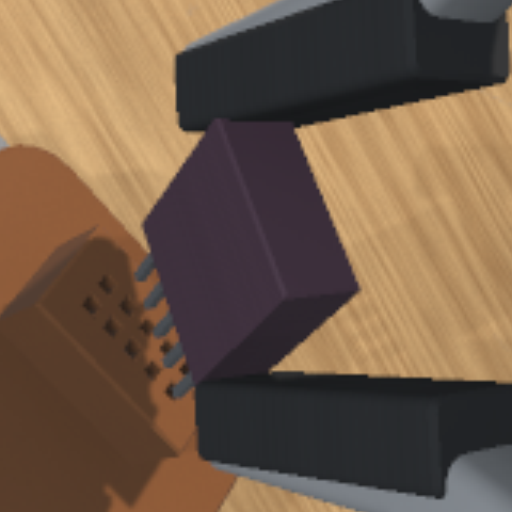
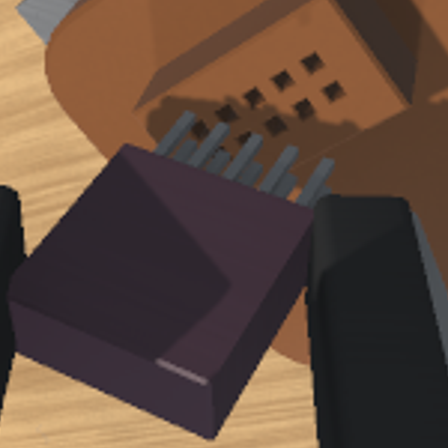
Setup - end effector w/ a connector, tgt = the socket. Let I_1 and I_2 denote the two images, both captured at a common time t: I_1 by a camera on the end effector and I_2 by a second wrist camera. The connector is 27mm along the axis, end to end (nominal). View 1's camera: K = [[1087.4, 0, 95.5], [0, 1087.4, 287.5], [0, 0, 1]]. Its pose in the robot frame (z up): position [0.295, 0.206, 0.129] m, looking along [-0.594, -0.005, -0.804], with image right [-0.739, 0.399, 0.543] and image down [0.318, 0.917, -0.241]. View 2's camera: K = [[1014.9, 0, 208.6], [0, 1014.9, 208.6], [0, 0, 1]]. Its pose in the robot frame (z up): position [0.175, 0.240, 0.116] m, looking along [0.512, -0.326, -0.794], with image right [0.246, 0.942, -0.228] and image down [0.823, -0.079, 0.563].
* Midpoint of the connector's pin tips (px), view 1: (172, 332)
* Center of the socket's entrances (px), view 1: (141, 338)
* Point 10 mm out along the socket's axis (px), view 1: (195, 319)
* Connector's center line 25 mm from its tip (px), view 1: (278, 212)
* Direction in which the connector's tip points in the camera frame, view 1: [-0.32, 0.46, 0.83]
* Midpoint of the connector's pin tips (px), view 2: (257, 153)
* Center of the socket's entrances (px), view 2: (264, 112)
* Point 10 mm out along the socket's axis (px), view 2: (244, 166)
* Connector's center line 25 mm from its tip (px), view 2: (117, 349)
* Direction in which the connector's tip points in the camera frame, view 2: [0.47, -0.65, 0.60]
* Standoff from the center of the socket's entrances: 6 mm
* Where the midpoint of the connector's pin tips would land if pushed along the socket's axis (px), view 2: (270, 118)
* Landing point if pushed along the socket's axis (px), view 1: (138, 344)
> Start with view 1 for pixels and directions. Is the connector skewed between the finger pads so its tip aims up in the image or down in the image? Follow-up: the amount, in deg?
Down, 27°
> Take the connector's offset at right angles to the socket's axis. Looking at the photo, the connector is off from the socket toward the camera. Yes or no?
Yes
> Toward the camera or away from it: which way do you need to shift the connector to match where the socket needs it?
Away
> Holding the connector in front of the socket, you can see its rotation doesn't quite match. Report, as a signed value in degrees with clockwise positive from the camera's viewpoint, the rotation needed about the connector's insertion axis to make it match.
-41 degrees
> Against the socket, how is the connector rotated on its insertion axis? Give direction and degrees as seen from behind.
Clockwise 41°
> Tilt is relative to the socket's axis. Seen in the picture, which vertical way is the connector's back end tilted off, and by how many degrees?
Up, 16°
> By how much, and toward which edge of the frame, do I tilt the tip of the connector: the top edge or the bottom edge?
16° toward the top edge
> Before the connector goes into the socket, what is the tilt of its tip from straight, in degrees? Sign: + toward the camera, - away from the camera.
-8°
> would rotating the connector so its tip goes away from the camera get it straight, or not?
no
